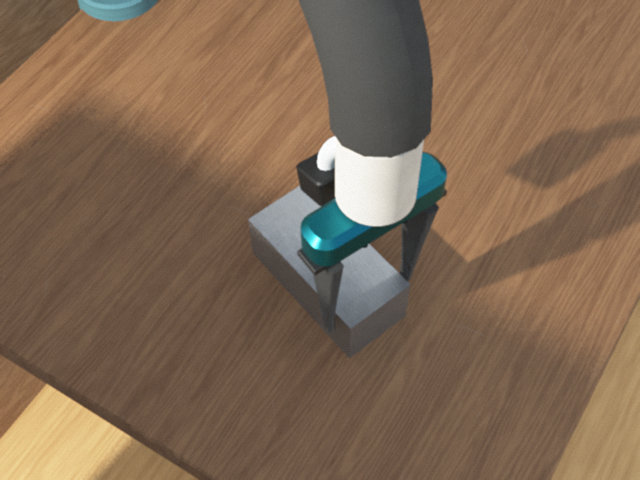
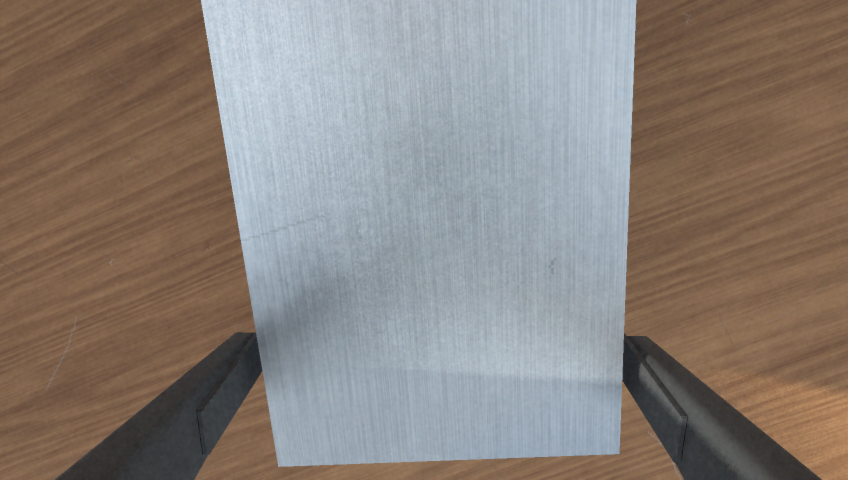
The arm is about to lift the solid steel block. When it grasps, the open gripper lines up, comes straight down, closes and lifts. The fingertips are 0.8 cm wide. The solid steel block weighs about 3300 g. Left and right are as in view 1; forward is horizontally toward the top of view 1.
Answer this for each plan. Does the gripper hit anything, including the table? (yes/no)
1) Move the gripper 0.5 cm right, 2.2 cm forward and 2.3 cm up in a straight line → yes
